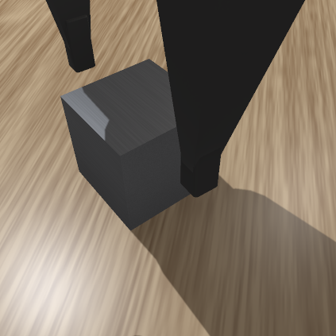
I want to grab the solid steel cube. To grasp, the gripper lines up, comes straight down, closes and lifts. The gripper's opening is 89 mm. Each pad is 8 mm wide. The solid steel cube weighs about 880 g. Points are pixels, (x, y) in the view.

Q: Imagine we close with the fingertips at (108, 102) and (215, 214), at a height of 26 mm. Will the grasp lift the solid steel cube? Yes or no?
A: Yes
